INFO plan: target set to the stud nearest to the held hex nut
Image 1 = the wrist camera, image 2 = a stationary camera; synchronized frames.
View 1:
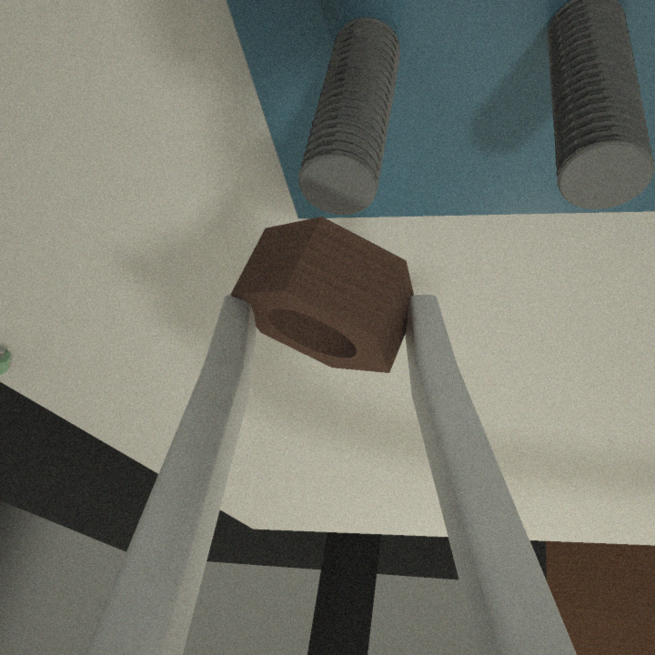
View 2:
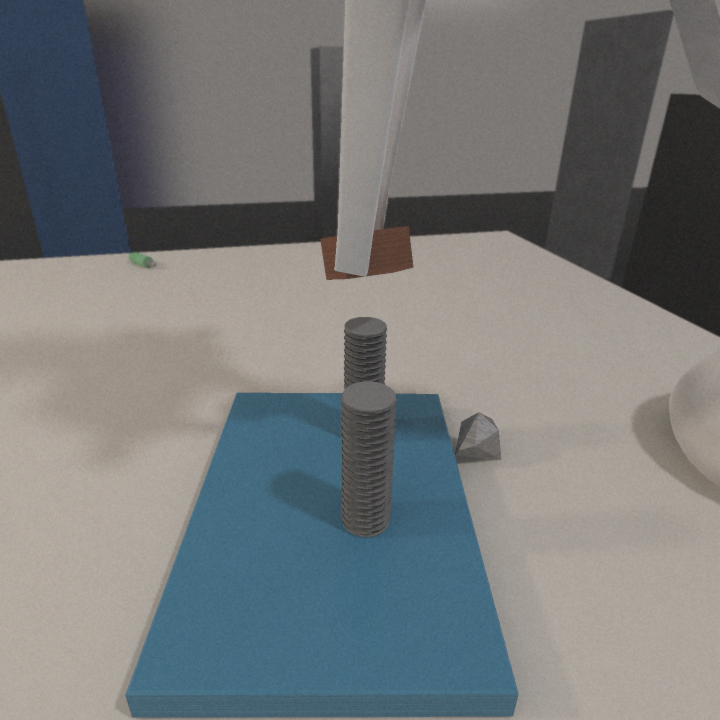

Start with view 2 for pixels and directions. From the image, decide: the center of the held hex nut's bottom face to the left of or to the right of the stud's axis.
right

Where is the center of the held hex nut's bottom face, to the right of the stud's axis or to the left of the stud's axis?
right

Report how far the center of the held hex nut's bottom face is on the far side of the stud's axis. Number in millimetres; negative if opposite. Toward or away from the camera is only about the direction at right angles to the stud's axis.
-5.6

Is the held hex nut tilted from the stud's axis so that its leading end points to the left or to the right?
right

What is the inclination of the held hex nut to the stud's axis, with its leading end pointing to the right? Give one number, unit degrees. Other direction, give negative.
9

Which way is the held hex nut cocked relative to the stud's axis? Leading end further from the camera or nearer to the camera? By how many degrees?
nearer, 16 deg

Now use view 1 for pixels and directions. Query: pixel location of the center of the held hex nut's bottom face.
(342, 266)

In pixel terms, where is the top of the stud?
(337, 188)

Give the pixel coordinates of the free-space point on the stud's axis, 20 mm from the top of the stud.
(323, 250)

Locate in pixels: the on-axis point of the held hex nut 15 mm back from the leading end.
(315, 326)

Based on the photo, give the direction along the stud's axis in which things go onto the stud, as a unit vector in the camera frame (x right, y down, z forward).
[0.16, -0.83, 0.53]

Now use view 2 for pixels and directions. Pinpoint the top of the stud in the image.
(365, 324)

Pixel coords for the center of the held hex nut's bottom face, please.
(369, 273)

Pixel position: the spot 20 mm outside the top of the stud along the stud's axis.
(366, 282)

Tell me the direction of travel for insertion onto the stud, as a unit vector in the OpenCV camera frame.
[-0.01, 0.89, 0.46]

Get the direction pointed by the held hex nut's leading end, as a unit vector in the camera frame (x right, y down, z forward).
[0.14, 0.97, 0.20]

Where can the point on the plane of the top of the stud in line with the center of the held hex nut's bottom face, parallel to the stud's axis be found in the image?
(368, 329)

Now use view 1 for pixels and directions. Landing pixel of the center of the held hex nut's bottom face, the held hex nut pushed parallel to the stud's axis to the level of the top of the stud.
(358, 183)
